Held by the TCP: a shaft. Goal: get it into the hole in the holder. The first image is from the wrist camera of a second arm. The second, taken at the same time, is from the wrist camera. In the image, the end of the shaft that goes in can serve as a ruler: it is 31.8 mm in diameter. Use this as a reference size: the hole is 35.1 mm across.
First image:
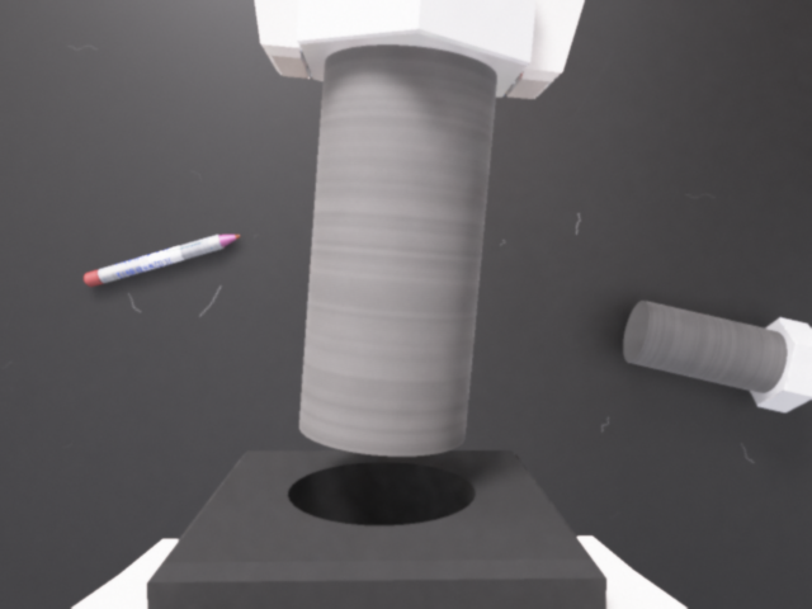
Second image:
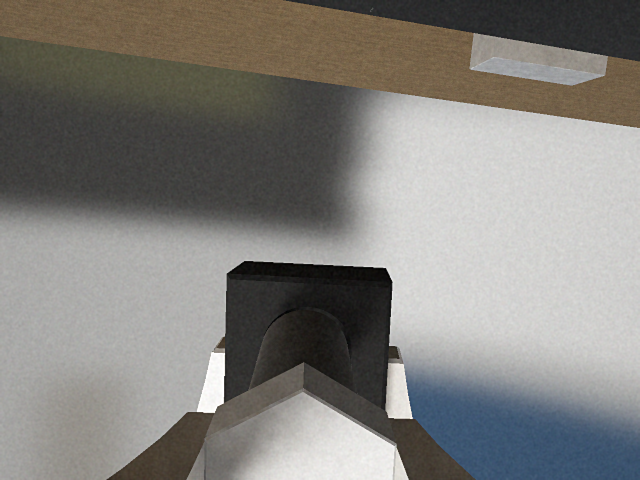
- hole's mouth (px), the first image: (382, 489)
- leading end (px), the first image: (382, 429)
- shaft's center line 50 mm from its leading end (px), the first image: (403, 167)
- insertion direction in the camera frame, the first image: [-0.01, 1.00, 0.05]
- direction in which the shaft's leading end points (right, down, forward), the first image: [-0.08, 0.99, 0.08]
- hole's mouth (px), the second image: (306, 351)
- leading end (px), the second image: (304, 351)
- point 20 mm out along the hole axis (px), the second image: (301, 369)
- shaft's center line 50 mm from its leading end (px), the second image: (301, 418)
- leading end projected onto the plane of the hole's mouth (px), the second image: (306, 343)
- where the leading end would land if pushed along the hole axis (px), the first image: (382, 484)

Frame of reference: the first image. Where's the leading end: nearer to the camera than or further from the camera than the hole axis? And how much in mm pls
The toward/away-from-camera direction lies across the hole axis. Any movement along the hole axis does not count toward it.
further, 3.2 mm

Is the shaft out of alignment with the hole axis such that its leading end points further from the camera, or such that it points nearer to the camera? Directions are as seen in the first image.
further

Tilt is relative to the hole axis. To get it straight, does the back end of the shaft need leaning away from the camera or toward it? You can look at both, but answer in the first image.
Away from the camera

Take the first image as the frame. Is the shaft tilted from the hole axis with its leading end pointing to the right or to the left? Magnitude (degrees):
left, 4 degrees

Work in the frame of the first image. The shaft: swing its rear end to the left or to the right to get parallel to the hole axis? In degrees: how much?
left, 4 degrees

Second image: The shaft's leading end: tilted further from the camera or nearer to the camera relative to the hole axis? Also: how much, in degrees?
nearer, 1 degree
